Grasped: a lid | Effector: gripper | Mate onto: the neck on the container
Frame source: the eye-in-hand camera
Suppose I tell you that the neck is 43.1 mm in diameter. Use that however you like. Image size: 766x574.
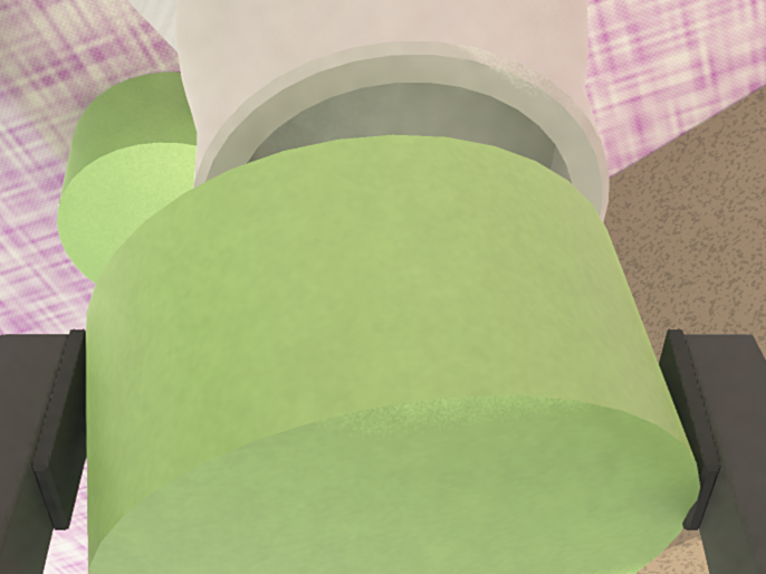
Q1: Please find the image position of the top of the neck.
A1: (402, 223)

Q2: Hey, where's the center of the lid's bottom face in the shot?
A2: (355, 322)

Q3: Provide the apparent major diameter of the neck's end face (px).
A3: 403

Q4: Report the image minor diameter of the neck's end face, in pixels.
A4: 294

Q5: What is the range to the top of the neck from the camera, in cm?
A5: 11.4 cm

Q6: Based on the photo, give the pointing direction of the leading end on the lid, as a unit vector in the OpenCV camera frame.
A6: [-0.16, -0.79, 0.59]

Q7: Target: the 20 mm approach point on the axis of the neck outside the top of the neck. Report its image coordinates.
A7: (418, 373)

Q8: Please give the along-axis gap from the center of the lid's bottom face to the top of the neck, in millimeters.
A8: 13.5

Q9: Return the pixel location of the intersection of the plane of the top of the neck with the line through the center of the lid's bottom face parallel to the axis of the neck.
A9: (349, 224)

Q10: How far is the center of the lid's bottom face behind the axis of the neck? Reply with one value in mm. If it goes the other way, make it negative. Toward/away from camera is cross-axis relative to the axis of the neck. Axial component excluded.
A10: -0.4

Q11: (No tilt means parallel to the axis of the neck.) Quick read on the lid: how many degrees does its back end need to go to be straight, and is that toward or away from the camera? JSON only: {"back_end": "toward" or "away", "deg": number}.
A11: {"back_end": "toward", "deg": 7}

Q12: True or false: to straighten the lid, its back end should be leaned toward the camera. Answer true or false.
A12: true

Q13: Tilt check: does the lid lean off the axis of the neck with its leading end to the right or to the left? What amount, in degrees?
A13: 6° left

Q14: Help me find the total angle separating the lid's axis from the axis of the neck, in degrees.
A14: 9
